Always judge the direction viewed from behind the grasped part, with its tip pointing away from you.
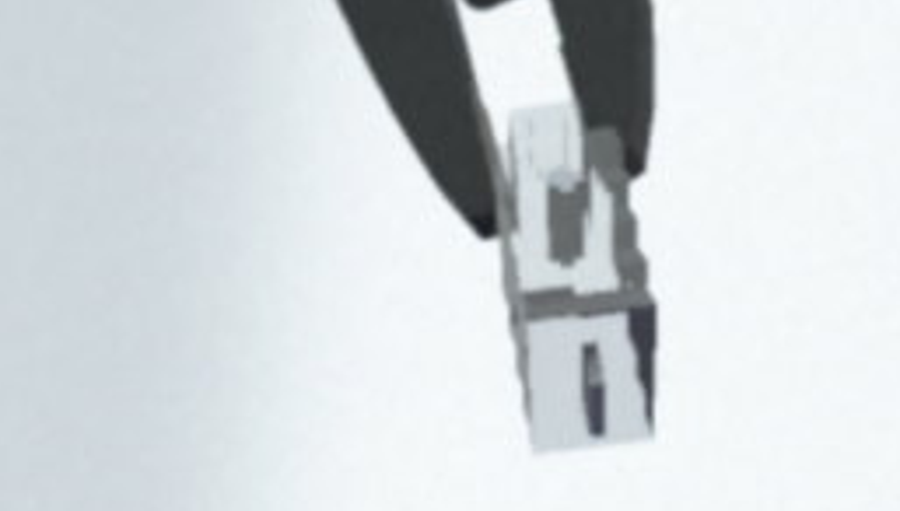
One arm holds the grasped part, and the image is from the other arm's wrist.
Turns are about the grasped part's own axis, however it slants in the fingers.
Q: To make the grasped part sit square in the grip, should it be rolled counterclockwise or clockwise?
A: Clockwise

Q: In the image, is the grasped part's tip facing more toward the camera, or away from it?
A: Toward
